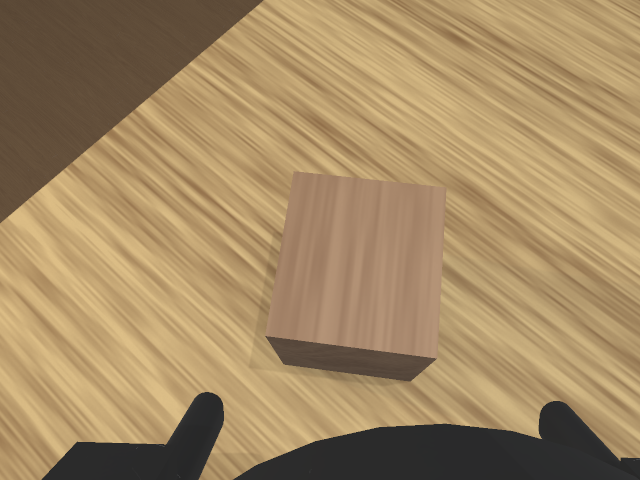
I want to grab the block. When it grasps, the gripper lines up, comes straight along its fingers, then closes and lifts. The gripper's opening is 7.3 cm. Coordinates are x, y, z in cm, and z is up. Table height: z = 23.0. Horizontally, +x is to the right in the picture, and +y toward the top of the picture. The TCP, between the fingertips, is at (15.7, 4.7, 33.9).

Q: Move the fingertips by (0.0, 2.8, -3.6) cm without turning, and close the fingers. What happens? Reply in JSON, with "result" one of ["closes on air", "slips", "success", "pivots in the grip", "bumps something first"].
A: {"result": "closes on air"}
